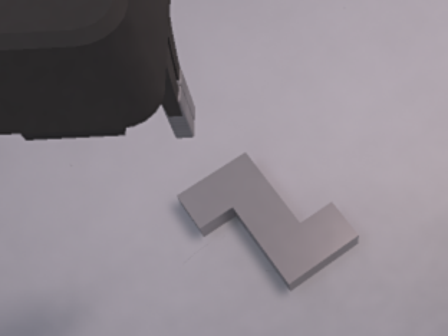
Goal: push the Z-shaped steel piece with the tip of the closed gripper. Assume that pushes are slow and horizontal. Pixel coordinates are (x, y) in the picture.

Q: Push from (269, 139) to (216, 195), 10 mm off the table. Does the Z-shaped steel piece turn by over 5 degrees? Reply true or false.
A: true
